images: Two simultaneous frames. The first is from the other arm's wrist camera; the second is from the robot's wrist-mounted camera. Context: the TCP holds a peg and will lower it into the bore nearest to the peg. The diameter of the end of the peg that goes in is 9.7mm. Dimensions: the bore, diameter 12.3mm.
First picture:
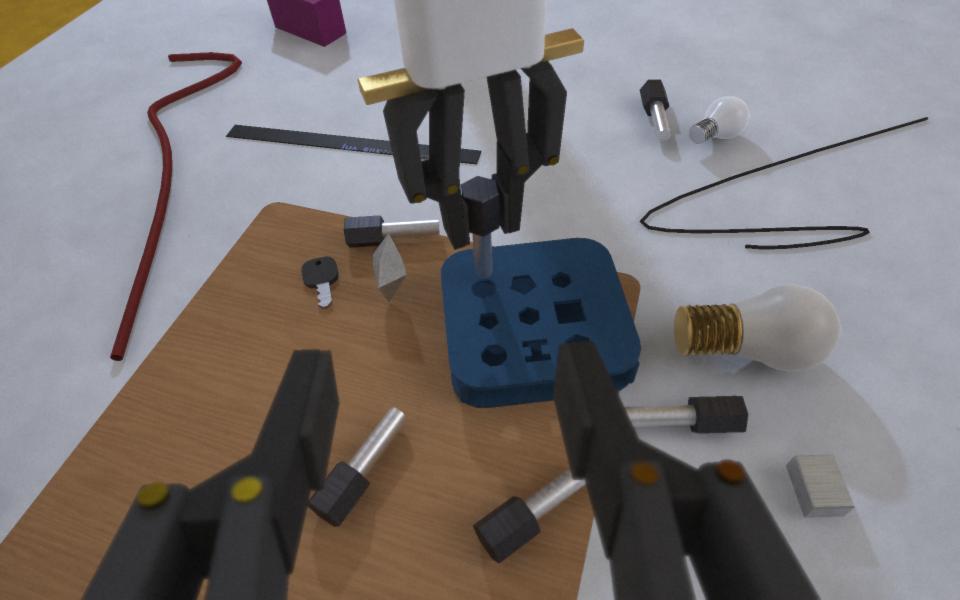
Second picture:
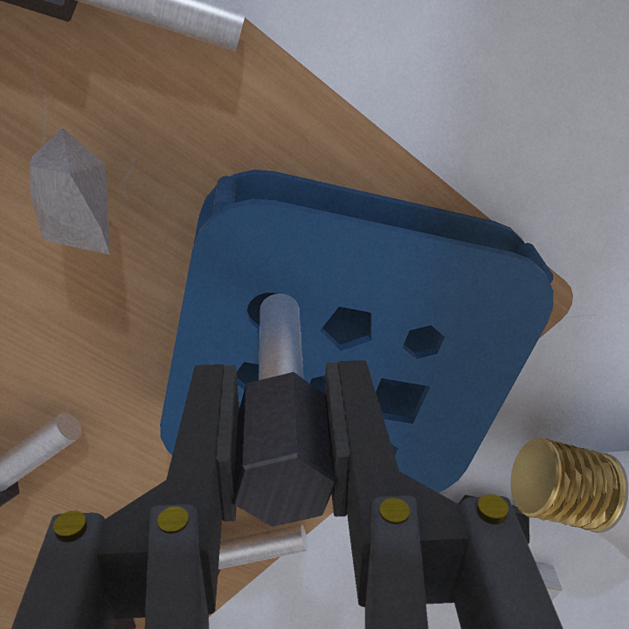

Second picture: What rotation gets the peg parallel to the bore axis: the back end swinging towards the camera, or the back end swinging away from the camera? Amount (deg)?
0°
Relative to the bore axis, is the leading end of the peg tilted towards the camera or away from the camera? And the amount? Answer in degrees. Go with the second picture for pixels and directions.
0°
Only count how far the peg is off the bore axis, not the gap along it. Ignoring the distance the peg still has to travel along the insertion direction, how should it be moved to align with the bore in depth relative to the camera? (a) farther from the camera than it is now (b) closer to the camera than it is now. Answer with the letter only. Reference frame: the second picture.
a
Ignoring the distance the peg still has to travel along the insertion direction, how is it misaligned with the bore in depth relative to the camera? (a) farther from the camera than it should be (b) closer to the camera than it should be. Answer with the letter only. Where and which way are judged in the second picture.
b
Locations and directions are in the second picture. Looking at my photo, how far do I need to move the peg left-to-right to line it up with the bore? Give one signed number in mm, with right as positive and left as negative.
-2.3 mm
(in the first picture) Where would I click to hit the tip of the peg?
[483, 270]
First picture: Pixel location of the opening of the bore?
[483, 288]
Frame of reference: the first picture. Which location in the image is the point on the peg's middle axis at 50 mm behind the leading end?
[480, 201]
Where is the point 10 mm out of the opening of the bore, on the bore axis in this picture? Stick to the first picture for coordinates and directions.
[483, 276]
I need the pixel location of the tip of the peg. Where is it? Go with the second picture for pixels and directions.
[279, 310]
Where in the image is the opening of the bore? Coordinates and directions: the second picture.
[270, 314]
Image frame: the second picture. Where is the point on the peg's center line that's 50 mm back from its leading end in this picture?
[283, 460]
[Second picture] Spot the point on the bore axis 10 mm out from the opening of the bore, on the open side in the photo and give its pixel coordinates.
[270, 336]
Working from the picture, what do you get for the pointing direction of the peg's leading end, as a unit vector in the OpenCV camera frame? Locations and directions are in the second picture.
[-0.06, -0.56, 0.82]
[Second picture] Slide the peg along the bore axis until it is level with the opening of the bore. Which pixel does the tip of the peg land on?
[279, 294]
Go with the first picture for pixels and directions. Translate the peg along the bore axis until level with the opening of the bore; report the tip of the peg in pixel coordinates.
[484, 279]
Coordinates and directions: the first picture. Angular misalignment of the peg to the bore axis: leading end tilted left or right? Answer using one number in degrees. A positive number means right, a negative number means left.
0
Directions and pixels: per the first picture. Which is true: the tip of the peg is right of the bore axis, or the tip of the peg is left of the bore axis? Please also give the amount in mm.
right, 0.4 mm
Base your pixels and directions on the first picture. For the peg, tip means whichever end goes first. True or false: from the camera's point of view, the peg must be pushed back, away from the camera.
False
